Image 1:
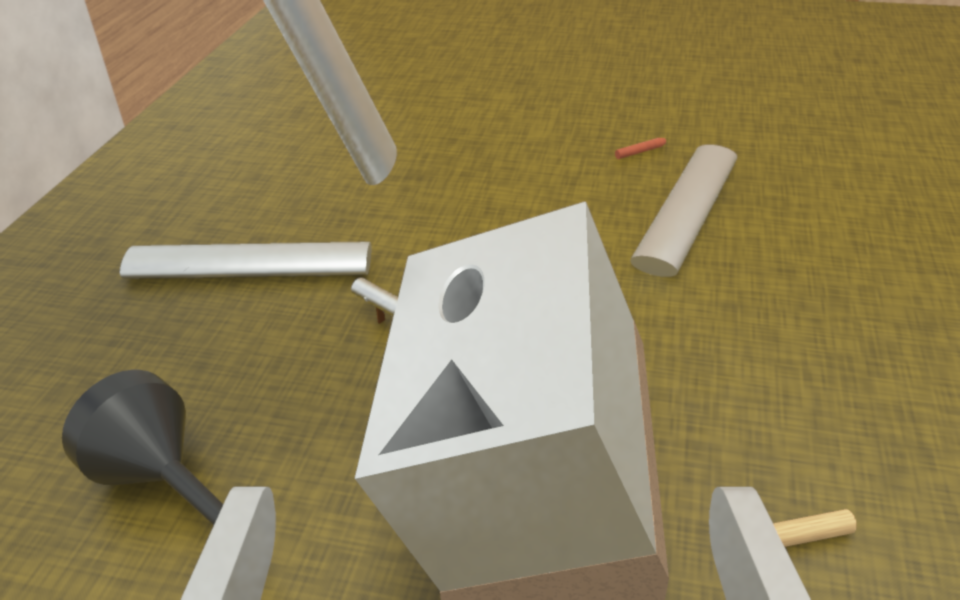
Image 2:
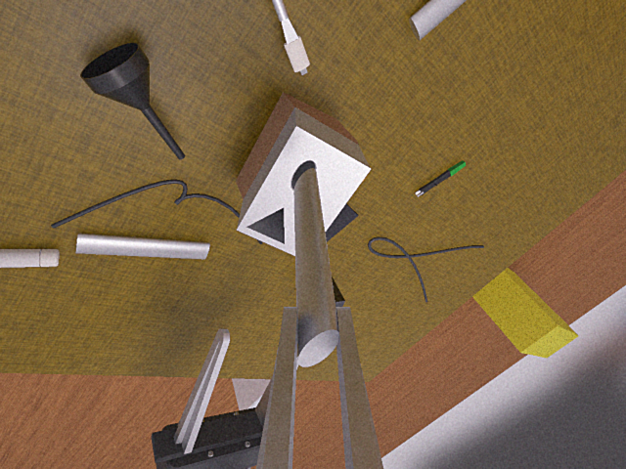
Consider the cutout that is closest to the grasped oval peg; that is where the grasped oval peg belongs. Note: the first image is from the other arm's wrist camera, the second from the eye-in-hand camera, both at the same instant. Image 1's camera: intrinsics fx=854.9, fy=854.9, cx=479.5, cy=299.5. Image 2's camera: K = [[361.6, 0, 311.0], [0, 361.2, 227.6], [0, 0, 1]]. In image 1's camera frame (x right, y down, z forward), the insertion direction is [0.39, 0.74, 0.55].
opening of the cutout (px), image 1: (461, 292)
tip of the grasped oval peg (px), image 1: (380, 162)
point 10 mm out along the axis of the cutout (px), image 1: (447, 266)
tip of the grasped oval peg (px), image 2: (305, 183)
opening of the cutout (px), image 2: (303, 176)
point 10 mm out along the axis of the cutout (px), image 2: (303, 182)
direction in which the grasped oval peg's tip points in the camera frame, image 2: [-0.05, -0.59, 0.81]
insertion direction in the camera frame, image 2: [-0.06, -0.53, 0.84]
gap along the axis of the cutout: 0.0417 m
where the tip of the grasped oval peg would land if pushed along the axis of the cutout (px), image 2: (302, 157)
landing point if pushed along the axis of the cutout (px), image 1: (442, 275)

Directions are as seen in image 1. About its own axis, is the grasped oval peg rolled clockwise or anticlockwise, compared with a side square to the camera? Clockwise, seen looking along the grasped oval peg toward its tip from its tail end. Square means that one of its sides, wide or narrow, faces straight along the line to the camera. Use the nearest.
clockwise

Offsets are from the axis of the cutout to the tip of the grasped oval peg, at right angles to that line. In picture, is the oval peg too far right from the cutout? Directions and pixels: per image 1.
No

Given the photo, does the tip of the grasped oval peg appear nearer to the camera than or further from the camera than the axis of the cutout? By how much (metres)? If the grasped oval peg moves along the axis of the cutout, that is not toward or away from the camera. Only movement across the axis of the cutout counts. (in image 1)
further, 0.0137 m

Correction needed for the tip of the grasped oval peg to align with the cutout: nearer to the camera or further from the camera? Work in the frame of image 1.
nearer

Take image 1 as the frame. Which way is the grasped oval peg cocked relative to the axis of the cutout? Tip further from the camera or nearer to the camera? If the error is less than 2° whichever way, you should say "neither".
further

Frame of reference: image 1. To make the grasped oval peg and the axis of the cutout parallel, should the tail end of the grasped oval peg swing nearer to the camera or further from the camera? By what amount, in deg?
further, 4°

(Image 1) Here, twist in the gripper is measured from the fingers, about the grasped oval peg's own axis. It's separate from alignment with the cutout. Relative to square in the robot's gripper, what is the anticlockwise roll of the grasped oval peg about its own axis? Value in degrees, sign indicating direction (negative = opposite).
-30
